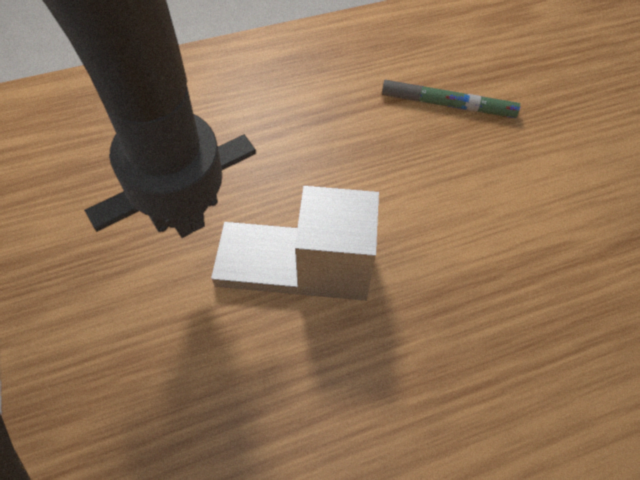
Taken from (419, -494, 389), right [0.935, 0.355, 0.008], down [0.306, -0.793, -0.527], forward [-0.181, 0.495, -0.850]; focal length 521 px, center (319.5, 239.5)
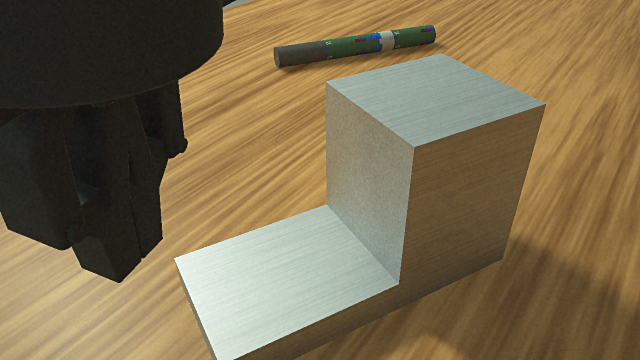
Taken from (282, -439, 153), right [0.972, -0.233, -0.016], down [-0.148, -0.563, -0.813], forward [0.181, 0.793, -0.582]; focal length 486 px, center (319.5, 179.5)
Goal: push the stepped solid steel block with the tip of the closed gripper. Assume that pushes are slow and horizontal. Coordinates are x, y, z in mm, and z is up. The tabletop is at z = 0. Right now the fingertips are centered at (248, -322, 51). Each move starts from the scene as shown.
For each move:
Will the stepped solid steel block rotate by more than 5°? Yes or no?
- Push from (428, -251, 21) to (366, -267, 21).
Yes
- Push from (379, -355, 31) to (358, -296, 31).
Yes
